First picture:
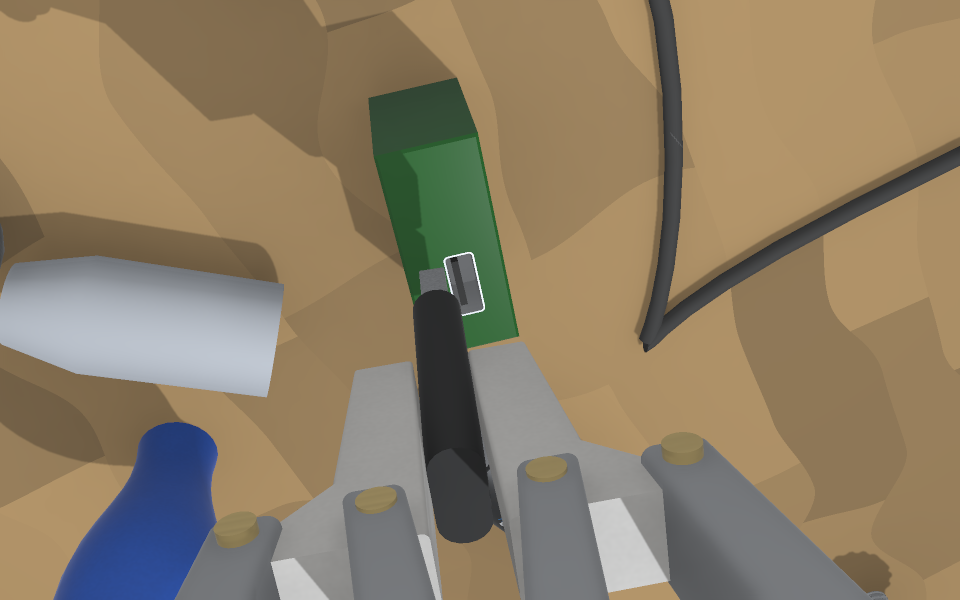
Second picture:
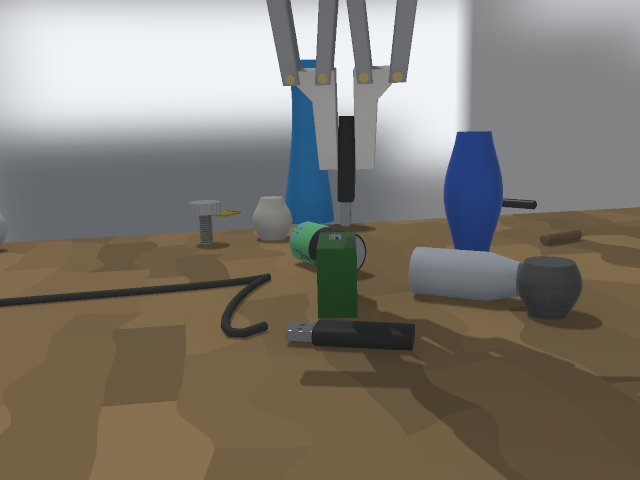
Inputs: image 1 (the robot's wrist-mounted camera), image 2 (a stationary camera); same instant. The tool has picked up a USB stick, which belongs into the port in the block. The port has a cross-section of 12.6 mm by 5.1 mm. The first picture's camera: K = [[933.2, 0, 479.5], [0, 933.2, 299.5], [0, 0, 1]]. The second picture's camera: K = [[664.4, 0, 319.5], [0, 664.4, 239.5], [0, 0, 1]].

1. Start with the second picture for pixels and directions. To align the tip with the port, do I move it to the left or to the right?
left
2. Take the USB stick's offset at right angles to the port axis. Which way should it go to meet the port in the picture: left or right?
Left
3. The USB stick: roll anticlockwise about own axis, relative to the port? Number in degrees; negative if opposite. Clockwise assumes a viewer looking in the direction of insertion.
-4
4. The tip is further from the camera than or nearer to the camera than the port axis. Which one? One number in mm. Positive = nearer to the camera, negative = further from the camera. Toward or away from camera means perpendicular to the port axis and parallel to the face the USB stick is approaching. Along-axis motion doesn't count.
3
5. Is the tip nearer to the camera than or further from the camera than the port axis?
nearer
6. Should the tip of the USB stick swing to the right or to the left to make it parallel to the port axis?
right
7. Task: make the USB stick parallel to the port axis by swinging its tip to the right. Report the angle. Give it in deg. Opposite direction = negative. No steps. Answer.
2
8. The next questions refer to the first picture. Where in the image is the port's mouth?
(464, 284)
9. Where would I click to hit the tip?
(436, 297)
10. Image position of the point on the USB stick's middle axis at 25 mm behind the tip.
(445, 376)
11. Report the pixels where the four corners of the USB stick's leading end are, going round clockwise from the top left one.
(418, 270), (443, 266), (452, 323), (428, 326)
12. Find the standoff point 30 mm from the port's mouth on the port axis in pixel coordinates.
(486, 374)
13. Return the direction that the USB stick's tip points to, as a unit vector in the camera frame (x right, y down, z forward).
[-0.10, -0.50, 0.86]
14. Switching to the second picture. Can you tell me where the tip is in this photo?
(345, 224)
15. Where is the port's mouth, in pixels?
(335, 237)
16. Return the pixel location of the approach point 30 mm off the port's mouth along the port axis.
(333, 177)
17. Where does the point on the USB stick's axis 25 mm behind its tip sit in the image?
(346, 173)
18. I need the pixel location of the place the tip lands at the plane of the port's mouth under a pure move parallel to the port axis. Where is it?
(346, 237)
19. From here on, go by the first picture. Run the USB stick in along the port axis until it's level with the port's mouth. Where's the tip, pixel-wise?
(432, 279)
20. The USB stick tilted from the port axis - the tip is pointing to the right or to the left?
right
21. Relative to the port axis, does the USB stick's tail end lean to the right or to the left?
left
